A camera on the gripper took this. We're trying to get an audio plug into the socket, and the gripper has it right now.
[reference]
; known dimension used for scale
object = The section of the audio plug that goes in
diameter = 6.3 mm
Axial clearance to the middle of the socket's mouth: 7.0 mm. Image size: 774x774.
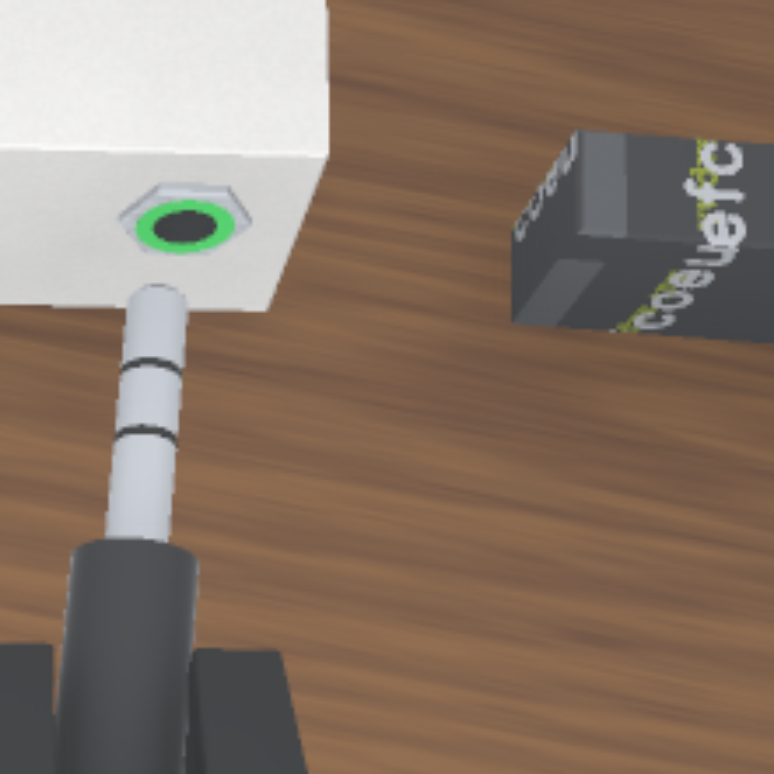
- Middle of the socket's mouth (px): (185, 227)
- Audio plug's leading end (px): (158, 295)
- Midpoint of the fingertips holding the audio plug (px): (116, 703)
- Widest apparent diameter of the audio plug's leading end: 42 px
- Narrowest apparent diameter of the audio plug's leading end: 22 px
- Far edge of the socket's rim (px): (184, 243)
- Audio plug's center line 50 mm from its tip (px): (117, 755)
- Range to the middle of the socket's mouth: 17.2 cm
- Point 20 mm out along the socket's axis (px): (185, 404)
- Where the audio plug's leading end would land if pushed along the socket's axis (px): (158, 234)
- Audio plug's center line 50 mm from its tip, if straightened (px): (156, 762)
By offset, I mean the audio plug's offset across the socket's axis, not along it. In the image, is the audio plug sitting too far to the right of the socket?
No
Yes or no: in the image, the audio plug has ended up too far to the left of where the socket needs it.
Yes
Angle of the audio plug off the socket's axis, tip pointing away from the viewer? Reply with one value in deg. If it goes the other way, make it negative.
3
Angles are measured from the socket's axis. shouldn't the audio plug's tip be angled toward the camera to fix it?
yes
